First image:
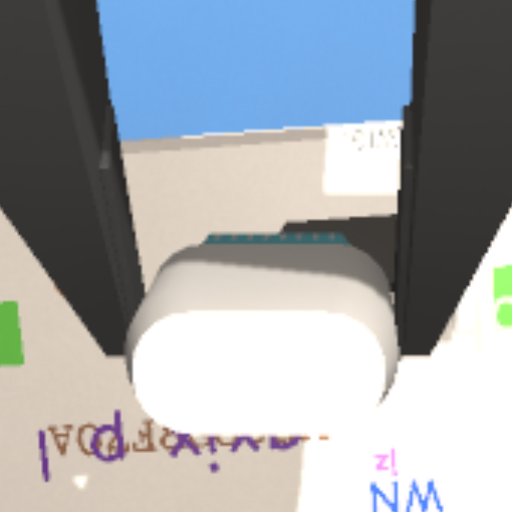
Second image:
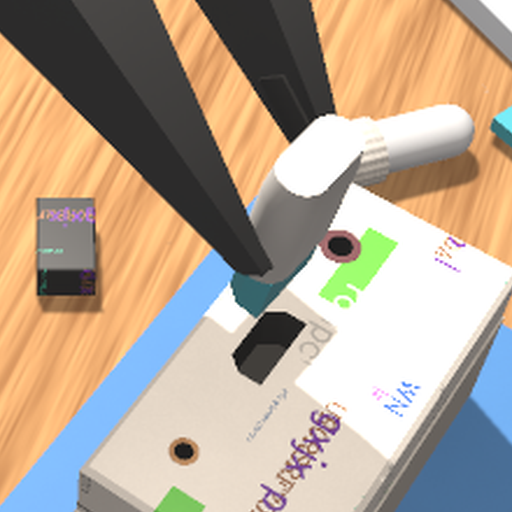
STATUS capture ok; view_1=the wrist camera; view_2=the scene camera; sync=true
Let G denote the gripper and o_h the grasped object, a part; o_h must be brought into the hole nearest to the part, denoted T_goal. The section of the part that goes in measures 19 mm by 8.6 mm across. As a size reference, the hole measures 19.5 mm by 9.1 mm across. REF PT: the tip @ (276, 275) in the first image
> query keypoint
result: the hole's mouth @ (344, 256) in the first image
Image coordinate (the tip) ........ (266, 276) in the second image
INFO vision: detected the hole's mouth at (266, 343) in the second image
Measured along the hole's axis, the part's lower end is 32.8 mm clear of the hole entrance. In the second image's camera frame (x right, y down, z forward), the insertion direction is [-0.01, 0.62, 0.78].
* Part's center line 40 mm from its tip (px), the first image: (259, 370)
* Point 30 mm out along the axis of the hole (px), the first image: (343, 273)
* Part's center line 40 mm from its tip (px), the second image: (318, 159)
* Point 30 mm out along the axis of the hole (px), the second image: (284, 262)
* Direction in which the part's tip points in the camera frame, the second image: [-0.11, 0.56, 0.82]
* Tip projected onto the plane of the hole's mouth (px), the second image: (247, 364)
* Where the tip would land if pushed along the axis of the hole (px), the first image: (288, 257)
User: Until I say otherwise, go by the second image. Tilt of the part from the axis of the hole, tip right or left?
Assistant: Left
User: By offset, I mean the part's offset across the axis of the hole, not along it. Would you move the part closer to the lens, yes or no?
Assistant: No
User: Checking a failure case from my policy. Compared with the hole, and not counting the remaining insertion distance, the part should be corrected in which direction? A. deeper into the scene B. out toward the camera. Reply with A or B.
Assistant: A
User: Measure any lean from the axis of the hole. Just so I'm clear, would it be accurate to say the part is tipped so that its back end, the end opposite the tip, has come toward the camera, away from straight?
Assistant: Yes
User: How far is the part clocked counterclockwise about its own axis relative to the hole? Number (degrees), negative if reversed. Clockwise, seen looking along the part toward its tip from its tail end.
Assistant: -4
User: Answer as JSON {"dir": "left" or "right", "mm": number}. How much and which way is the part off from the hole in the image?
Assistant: {"dir": "left", "mm": 2.9}
